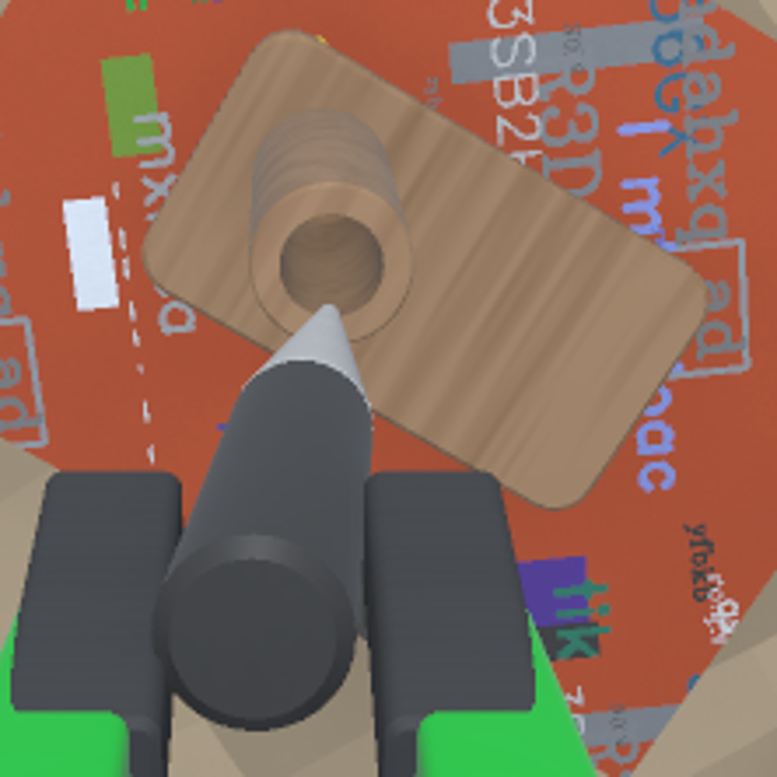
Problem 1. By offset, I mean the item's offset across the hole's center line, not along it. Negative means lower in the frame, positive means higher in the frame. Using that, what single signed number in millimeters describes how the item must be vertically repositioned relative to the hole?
-2.5 mm
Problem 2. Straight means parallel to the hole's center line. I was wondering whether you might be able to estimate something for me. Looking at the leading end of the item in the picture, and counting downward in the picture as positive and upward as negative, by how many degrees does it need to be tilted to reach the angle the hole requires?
-5°
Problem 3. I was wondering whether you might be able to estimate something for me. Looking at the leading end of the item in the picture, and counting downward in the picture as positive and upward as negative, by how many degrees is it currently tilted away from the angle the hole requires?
+5°
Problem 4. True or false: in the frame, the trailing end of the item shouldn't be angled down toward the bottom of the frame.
False
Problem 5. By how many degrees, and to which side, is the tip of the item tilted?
3° to the right
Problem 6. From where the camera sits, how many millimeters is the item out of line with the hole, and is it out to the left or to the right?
1.2 mm, to the left
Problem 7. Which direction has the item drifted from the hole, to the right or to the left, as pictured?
It has drifted to the left.
